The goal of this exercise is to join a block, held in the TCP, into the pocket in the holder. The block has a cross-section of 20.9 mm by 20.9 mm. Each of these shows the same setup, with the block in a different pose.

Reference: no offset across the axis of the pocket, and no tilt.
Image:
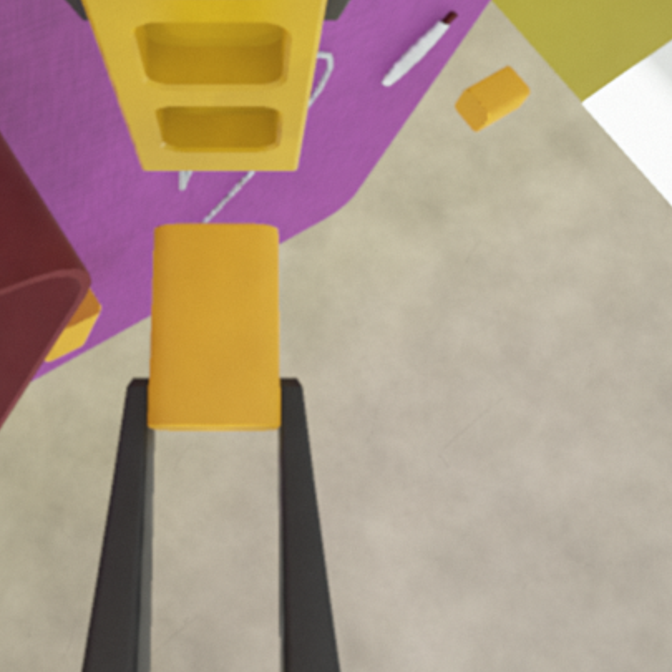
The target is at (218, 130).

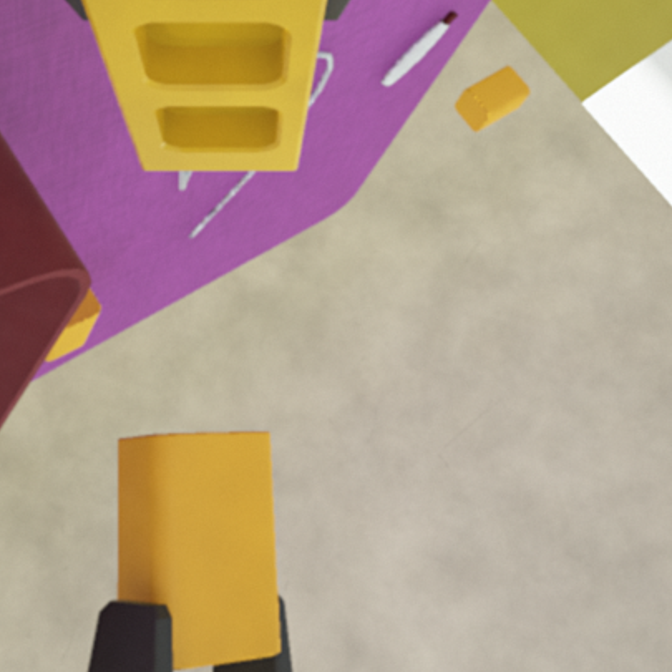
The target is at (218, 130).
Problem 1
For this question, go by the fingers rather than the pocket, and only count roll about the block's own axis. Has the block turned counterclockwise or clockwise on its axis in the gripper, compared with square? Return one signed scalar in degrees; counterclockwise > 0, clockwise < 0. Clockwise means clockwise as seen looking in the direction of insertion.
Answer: 28
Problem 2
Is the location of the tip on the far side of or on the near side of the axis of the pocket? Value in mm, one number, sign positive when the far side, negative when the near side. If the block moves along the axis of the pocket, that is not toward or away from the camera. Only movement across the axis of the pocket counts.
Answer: 0.3
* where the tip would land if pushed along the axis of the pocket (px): (197, 131)

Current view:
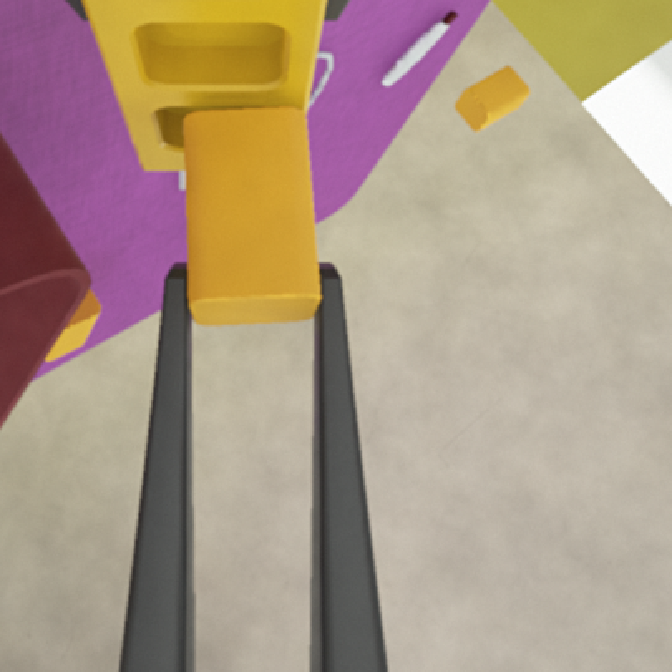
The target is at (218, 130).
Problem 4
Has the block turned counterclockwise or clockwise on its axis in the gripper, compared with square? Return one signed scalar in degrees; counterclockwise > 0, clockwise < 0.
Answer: 0
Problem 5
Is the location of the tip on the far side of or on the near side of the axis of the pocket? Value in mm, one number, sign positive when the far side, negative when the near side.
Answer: -3.7
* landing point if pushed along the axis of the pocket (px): (244, 123)

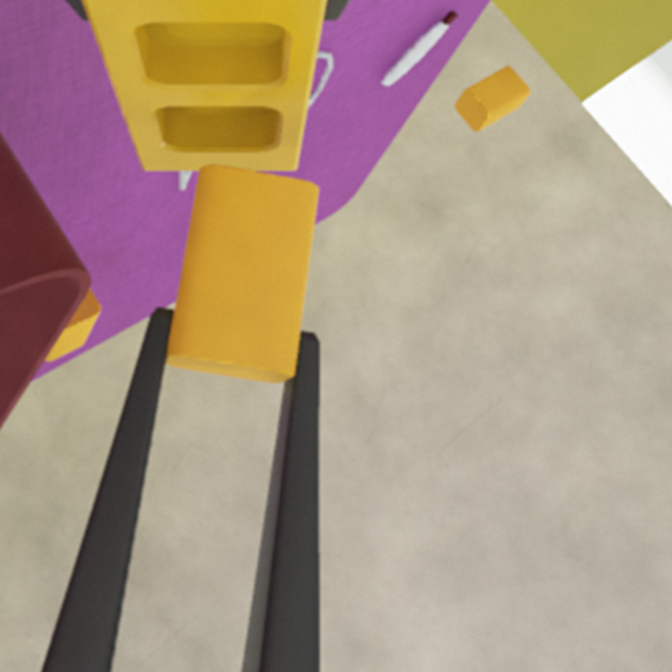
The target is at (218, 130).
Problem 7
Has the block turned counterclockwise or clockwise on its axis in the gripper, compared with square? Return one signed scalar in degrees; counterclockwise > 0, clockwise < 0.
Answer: 0
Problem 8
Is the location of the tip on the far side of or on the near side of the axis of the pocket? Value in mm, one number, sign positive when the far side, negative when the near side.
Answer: 0.6
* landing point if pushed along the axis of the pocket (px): (255, 132)

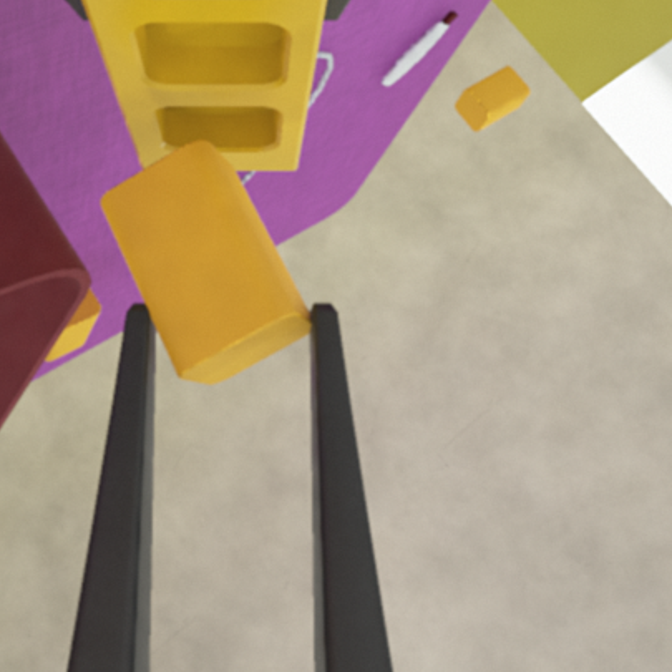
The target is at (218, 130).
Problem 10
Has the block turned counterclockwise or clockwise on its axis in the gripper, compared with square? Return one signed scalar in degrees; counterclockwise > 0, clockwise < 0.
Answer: 17
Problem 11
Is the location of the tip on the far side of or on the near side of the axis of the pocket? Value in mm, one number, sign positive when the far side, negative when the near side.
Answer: -5.3
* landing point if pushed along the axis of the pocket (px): (170, 118)

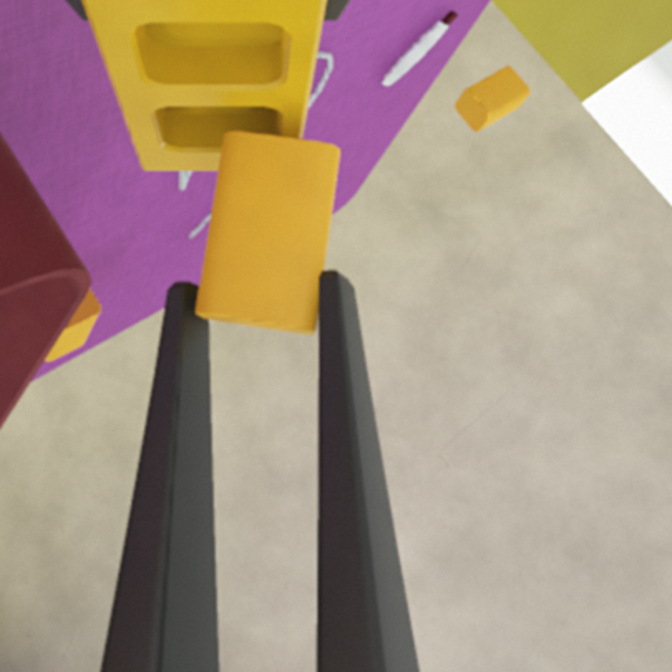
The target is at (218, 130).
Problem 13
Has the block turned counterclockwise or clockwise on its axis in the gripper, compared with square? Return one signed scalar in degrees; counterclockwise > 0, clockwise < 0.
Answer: -18
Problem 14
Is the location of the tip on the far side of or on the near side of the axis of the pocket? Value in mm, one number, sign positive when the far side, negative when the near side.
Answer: 3.9
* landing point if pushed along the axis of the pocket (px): (282, 138)
